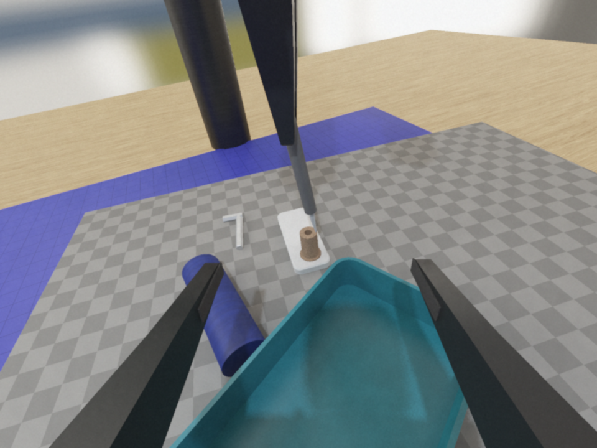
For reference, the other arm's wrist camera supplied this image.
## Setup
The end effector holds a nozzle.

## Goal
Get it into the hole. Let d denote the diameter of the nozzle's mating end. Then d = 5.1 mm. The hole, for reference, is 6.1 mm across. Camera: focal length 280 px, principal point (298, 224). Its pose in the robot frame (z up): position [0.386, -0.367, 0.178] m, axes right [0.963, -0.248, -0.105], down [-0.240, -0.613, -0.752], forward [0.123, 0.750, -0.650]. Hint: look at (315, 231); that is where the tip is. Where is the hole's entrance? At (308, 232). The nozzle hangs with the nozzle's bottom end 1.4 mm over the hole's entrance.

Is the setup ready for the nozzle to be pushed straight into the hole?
Not yet. Tilt the nozzle's rear end 6 deg to the right and 5 deg further from the camera, pivoting on its tip. Move the nozzle 6.0 mm to the left and 1.7 mm further from the camera. Then guide it straight in.

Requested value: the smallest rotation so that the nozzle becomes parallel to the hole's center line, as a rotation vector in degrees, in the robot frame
[-4, 7, 0]

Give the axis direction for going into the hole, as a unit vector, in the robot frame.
[0.00, 0.00, -1.00]

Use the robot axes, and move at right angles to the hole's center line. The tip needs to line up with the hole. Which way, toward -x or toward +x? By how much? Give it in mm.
-x, 5.4 mm

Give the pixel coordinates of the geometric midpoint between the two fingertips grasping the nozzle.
(289, 137)

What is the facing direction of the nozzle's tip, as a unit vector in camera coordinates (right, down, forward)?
[0.21, 0.67, 0.71]

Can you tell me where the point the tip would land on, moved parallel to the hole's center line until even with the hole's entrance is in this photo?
(316, 233)

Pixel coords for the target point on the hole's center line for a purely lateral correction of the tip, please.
(308, 231)
